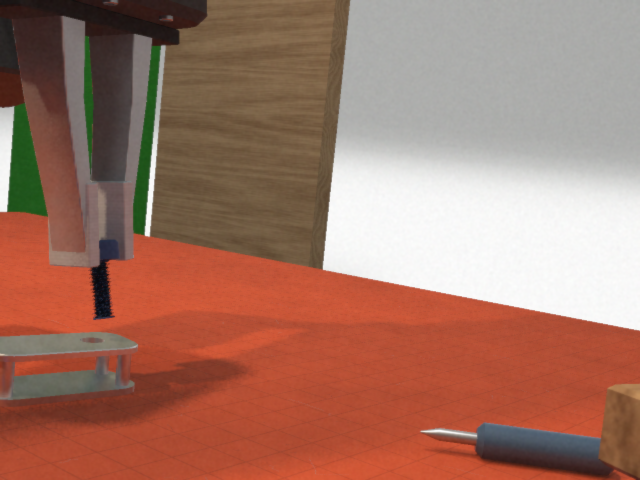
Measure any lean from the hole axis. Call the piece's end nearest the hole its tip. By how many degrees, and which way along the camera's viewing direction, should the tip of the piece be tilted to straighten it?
9° away from the camera
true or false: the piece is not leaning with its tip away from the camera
true
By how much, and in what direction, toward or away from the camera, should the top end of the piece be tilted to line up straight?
9° toward the camera
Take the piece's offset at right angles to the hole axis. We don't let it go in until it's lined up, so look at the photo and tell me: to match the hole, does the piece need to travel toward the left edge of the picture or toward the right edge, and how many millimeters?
Toward the left edge, 3.5 mm
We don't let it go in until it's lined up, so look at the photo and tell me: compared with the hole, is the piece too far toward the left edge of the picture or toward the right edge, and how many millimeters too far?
Toward the right edge, 3.5 mm
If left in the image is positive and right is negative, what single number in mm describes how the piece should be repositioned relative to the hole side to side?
+3.5 mm
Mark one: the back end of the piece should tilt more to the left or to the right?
right
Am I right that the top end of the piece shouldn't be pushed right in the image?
No
